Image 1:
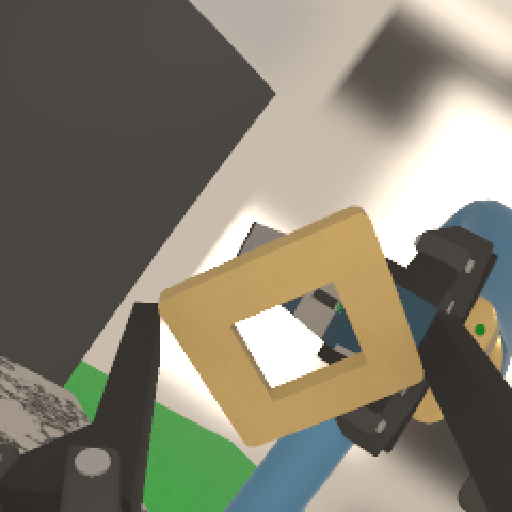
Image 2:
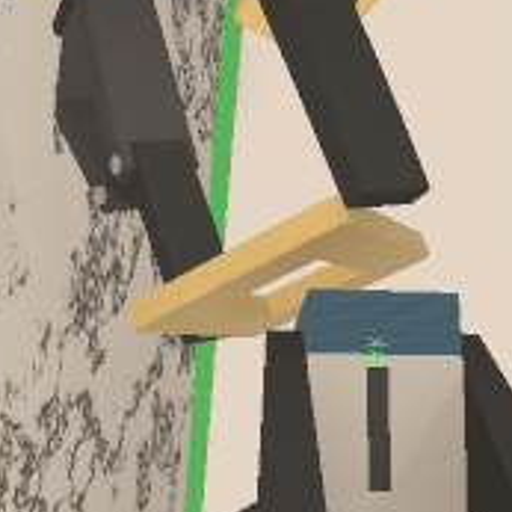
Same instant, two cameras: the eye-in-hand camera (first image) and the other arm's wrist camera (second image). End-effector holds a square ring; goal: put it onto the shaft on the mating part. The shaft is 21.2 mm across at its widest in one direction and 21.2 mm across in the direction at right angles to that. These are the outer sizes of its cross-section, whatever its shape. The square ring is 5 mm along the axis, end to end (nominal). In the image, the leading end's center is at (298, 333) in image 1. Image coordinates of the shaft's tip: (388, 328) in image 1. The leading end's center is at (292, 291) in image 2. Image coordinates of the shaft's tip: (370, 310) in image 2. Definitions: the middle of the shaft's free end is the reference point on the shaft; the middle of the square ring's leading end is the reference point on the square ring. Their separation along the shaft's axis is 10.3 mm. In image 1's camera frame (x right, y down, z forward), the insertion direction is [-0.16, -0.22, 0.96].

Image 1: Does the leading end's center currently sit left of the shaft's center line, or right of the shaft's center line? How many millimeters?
26.8 mm left

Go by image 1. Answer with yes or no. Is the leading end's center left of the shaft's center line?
yes

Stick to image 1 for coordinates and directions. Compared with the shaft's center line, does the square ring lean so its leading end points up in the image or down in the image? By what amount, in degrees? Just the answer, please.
17 degrees up

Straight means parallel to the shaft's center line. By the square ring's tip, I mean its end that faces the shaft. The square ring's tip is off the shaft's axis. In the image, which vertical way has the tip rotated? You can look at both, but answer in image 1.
Up

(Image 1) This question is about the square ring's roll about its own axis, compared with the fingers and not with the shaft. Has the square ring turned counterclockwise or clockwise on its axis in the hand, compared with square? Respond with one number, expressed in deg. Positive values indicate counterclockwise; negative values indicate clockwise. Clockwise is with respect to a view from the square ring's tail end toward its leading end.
+30

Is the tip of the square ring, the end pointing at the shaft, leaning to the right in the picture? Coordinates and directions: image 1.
Yes

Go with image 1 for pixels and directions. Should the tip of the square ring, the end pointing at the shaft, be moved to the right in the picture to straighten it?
No

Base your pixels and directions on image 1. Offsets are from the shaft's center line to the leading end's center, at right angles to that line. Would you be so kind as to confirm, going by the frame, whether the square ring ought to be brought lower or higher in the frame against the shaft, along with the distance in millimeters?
Lower, 3.4 mm

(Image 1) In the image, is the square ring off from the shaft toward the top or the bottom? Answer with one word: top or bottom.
top

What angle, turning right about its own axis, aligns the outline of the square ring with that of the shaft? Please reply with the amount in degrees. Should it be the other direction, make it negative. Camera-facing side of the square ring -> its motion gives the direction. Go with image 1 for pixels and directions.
-34

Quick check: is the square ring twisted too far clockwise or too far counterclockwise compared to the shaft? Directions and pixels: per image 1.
clockwise

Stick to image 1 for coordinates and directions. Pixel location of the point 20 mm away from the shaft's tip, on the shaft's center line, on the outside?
(429, 354)

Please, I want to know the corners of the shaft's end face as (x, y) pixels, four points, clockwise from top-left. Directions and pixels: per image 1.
(376, 271), (438, 308), (398, 381), (333, 349)

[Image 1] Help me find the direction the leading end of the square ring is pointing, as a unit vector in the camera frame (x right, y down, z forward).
[0.00, -0.50, 0.87]

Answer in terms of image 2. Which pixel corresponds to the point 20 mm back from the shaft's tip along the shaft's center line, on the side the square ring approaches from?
(366, 188)

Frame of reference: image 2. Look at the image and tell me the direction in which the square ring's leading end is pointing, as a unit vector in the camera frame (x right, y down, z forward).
[0.31, 0.92, -0.23]

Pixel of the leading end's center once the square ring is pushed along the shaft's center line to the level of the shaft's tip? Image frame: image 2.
(292, 346)

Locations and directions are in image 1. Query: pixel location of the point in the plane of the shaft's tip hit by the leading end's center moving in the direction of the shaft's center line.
(284, 320)

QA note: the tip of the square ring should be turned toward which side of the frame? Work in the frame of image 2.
Left

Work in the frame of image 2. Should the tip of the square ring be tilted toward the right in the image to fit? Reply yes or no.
no
